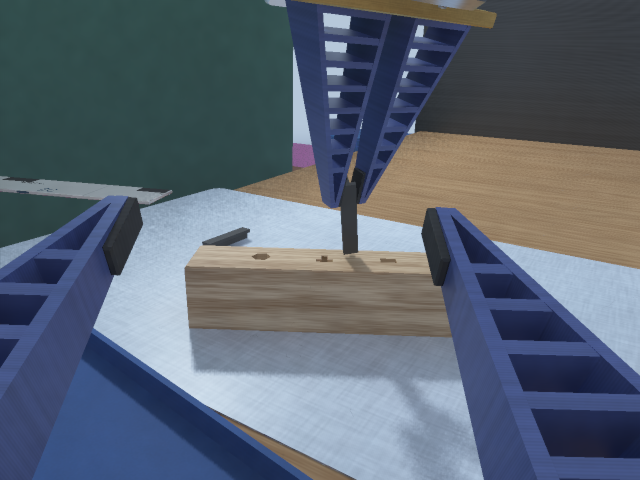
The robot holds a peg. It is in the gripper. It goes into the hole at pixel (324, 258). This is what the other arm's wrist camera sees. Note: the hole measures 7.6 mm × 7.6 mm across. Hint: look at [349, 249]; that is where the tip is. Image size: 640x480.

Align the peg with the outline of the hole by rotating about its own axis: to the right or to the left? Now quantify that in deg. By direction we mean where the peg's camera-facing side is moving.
Unclear from this view: probably between 21 degrees left and 11 degrees right. A closer look or another angle would help.
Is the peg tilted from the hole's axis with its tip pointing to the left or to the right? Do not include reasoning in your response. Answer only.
right
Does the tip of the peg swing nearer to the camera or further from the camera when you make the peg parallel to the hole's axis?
nearer
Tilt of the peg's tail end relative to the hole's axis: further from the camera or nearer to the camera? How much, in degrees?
nearer, 19 degrees
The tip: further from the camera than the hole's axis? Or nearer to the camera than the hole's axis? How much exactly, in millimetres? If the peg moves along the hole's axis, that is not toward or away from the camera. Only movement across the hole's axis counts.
further, 6.8 mm
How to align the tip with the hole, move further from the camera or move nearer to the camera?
nearer
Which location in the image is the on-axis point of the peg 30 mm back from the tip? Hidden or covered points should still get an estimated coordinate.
[347, 198]
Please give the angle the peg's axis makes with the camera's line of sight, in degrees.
50 degrees
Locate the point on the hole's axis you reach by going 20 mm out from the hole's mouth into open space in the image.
[325, 219]
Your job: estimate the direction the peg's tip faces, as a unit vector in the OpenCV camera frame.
[0.08, 0.77, 0.63]
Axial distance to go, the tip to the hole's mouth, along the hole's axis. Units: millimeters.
2.8 mm
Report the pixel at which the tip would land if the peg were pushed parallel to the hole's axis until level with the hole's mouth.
[349, 254]
